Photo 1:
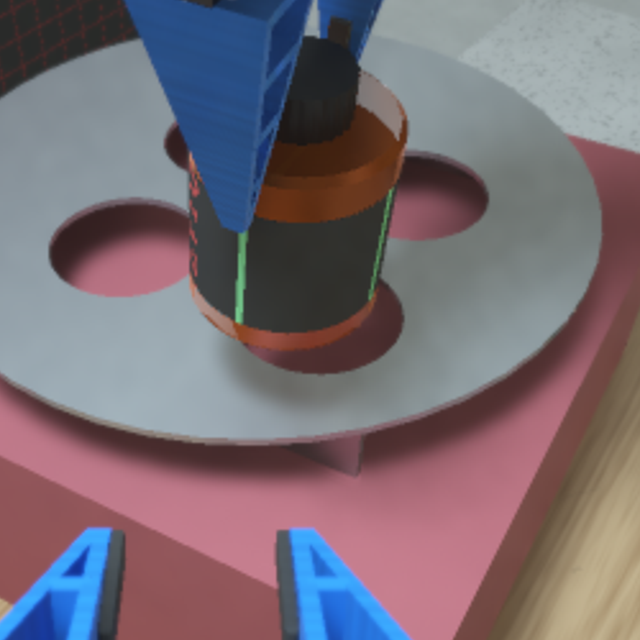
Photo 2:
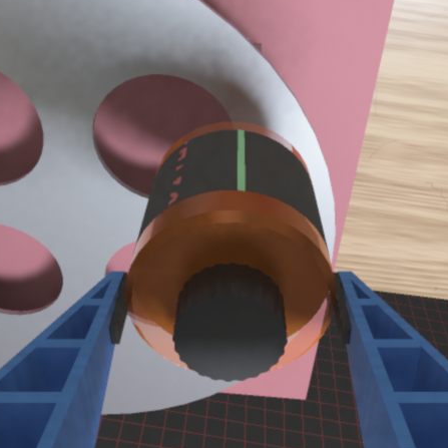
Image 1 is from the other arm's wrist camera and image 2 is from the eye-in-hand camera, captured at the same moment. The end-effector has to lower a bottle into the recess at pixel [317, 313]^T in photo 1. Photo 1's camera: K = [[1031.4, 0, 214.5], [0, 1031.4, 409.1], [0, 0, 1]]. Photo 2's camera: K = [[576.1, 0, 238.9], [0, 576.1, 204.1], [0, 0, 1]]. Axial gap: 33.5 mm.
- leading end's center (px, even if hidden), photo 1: (282, 285)
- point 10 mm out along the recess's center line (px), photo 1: (318, 289)
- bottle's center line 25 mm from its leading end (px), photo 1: (289, 217)
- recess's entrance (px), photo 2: (164, 142)
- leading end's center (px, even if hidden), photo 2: (232, 193)
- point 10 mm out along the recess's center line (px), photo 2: (160, 155)
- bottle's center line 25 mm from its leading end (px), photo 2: (232, 233)
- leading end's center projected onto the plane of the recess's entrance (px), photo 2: (237, 144)
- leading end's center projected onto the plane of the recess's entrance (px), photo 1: (281, 369)
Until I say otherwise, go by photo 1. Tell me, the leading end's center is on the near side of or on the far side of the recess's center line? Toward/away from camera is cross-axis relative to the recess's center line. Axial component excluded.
near side
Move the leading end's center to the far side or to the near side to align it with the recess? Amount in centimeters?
2.59 cm to the far side
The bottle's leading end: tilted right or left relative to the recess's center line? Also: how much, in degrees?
3 degrees left
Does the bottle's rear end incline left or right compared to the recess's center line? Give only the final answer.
right
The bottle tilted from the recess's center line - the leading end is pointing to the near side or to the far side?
far side
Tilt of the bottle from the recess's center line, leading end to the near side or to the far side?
far side
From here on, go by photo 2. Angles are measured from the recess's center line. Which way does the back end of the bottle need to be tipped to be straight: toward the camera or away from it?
The back end needs to be tipped away from the camera.
